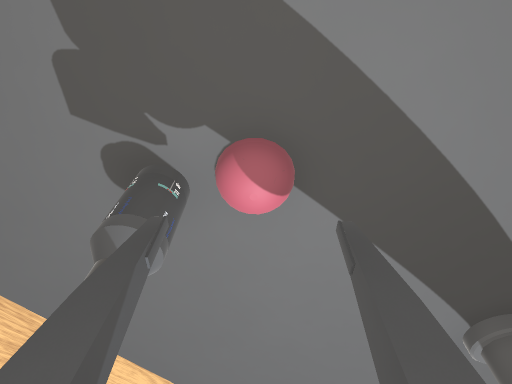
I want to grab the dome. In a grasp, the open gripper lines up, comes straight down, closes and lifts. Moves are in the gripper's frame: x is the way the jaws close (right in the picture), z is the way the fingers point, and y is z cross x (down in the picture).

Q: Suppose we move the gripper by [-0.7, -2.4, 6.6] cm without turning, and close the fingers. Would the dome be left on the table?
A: Yes

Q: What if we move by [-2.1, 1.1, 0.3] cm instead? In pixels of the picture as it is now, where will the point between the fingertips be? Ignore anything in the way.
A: [220, 231]

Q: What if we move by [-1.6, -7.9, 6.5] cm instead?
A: [232, 71]

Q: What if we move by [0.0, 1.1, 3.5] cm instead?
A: [253, 205]

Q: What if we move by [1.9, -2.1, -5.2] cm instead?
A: [289, 263]

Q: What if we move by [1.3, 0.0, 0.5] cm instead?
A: [271, 218]

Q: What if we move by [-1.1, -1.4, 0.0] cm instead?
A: [233, 205]

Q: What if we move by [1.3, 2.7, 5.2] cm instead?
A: [269, 208]

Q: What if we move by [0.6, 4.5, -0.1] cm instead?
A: [259, 272]
